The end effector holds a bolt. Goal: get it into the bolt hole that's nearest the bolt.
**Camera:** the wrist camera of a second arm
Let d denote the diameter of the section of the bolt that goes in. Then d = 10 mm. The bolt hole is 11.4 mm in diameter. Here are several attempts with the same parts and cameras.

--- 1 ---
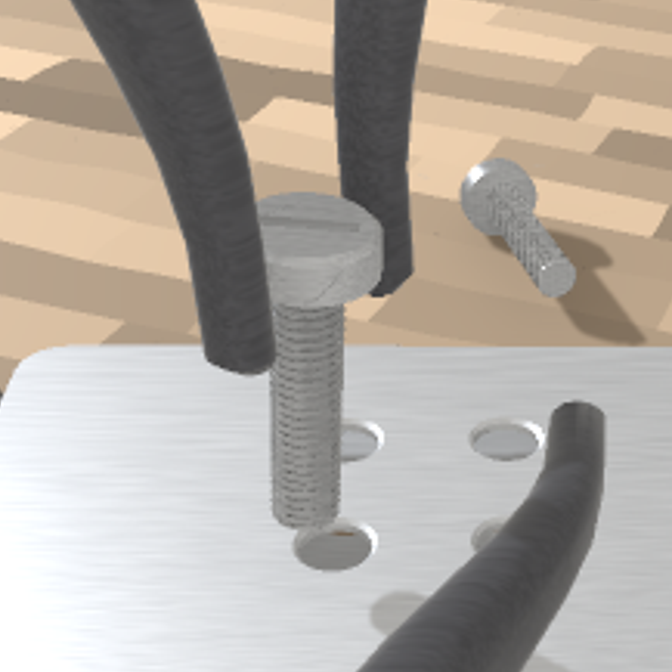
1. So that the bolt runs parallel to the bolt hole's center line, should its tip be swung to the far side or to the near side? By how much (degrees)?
Near side, 2°
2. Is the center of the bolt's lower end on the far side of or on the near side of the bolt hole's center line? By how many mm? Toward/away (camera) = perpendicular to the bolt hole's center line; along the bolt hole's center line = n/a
Near side, 4 mm
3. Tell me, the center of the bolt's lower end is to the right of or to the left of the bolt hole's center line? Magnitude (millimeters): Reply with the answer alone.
Left, 4 mm
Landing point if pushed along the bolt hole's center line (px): (310, 563)
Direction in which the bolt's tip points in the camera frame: [-0.14, 0.80, 0.58]

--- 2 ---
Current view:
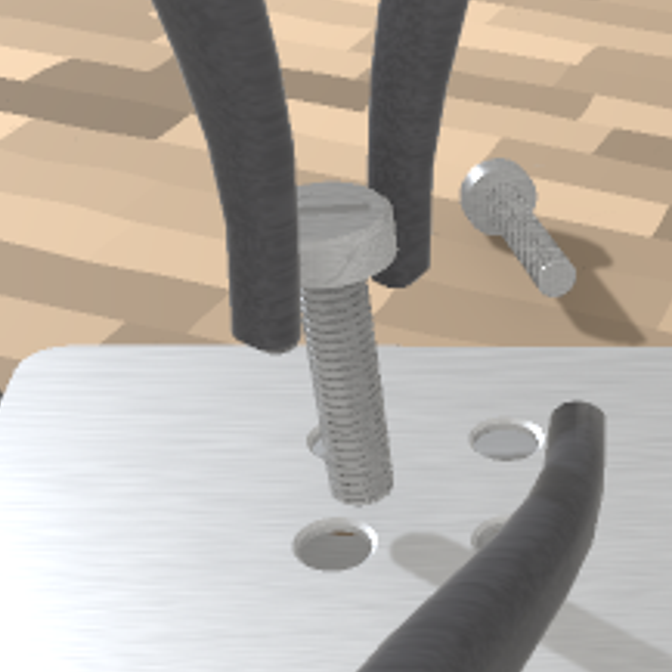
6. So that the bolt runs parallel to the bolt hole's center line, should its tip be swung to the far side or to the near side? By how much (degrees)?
0°
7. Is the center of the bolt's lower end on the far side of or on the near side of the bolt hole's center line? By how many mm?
Far side, 5 mm
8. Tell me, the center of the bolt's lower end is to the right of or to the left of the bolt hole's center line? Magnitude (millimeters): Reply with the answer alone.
Right, 5 mm
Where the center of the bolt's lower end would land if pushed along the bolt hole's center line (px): (364, 521)
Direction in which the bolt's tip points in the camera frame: [0.00, 0.81, 0.59]
